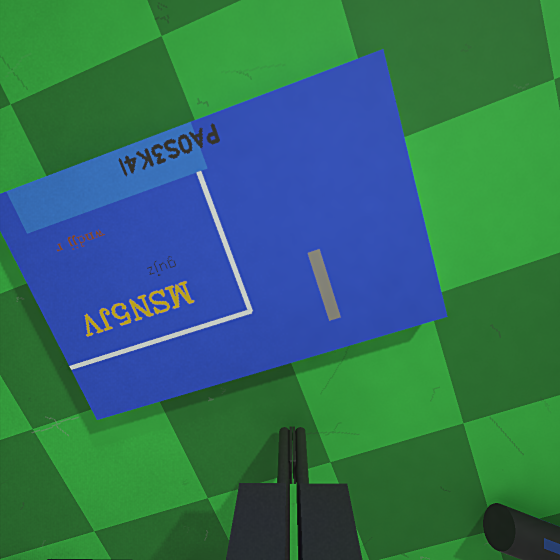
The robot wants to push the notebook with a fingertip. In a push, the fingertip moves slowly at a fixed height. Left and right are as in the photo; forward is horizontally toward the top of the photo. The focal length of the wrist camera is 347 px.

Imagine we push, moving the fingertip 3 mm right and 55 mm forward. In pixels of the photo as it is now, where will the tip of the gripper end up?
(303, 297)

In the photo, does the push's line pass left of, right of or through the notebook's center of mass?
Right of it

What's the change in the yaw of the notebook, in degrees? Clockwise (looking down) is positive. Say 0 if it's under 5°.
-15

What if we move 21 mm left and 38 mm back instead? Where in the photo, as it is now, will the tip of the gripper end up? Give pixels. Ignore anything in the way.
(239, 517)

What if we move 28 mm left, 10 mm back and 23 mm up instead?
(207, 506)
